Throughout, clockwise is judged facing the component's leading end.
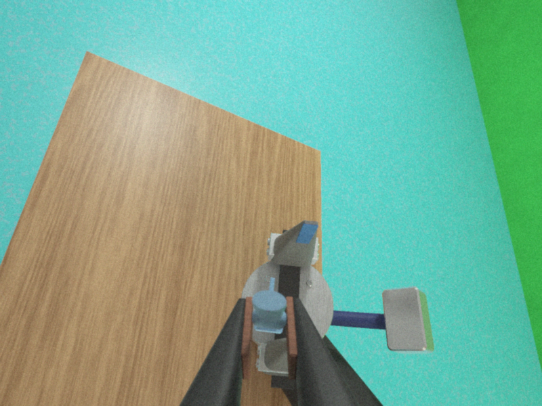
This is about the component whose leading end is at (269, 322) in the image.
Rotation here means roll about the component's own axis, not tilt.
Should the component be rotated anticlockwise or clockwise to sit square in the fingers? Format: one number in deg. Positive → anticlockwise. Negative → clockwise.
-7

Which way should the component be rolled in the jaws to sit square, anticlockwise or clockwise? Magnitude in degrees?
7° clockwise
